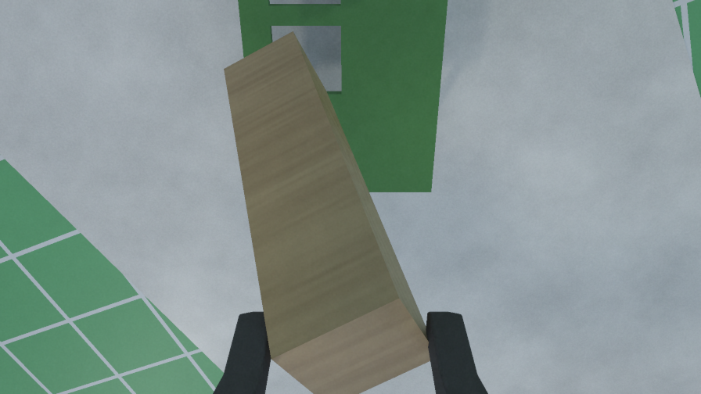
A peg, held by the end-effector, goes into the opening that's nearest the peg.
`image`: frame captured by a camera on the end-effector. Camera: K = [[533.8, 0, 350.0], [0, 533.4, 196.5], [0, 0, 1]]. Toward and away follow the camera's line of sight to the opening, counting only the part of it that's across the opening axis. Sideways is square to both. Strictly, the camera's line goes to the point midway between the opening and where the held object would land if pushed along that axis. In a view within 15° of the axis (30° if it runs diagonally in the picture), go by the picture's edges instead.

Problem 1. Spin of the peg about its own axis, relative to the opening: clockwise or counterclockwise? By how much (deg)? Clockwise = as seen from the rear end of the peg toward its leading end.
counterclockwise, 25°
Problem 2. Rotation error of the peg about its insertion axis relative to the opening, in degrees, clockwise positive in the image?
-25
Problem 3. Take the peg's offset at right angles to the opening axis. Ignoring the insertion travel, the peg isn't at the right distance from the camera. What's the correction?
Bring it closer to the camera.
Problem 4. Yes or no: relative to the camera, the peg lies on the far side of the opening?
Yes
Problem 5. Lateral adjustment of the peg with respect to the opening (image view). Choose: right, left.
Right
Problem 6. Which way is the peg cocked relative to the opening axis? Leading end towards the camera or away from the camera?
towards
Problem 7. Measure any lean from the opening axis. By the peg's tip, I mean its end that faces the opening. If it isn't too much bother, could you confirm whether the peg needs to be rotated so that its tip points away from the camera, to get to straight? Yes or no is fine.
Yes
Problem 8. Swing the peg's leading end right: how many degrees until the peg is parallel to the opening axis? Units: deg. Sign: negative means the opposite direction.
+18
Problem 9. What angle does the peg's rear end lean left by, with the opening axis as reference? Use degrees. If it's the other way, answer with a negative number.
-18
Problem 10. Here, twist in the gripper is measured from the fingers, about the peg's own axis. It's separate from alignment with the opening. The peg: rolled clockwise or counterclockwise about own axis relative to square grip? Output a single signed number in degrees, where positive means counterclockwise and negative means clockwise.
+23
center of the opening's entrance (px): [306, 61]
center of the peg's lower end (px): [277, 80]
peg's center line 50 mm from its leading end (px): [302, 164]
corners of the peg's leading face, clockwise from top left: [223, 68], [293, 31], [326, 91], [263, 124]
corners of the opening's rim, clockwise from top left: [269, 25], [340, 25], [341, 94], [274, 94]
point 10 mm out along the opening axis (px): [305, 68]
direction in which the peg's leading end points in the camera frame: [-0.25, -0.65, 0.71]
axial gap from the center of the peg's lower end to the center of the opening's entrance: 25.7 mm
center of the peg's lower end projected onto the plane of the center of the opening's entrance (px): [284, 61]
